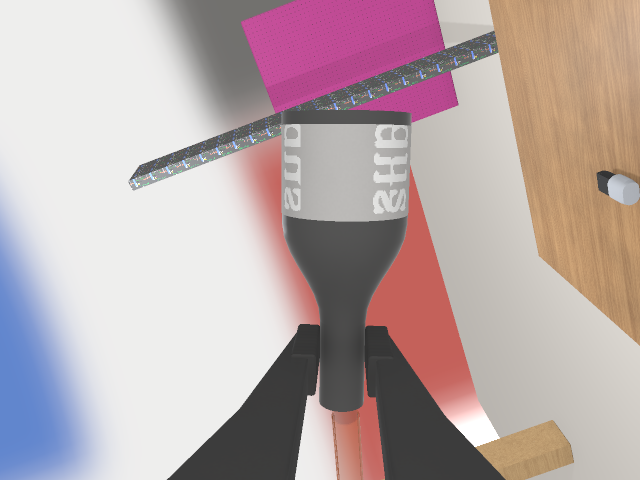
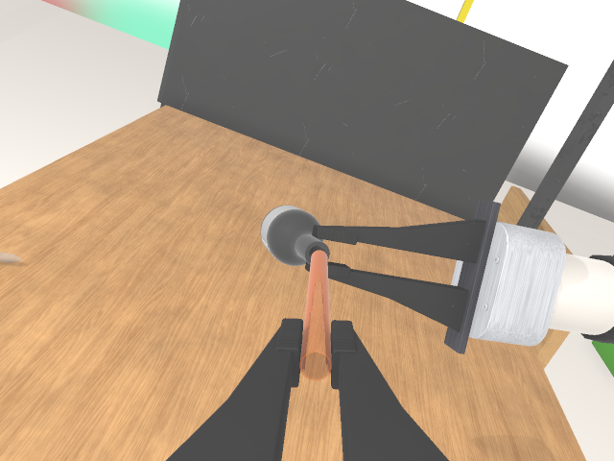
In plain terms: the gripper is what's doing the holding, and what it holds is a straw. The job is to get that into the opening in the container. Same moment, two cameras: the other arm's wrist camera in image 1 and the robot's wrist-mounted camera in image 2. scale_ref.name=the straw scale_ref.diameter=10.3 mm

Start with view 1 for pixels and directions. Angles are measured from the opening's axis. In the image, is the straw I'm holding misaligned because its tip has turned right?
No
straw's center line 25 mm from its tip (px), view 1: (349, 465)
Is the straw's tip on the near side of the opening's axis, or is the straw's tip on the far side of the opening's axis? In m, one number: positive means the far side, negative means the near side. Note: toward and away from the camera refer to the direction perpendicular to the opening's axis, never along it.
-0.0001
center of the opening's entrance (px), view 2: (317, 254)
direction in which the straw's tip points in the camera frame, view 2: [0.03, -0.16, 0.99]
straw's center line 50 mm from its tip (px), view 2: (318, 278)
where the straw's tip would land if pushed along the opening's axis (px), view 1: (345, 401)
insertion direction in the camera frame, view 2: [-0.23, -0.14, 0.96]
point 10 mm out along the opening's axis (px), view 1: (340, 426)
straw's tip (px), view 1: (345, 415)
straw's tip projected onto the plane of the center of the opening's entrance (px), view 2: (317, 256)
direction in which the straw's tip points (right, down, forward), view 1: [-0.08, -0.91, -0.42]
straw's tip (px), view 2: (319, 258)
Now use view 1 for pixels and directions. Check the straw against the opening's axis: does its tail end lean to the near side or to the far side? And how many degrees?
far side, 15 degrees
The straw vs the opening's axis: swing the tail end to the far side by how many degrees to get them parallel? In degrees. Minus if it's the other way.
-15
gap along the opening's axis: 0.0054 m
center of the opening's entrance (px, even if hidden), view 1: (341, 401)
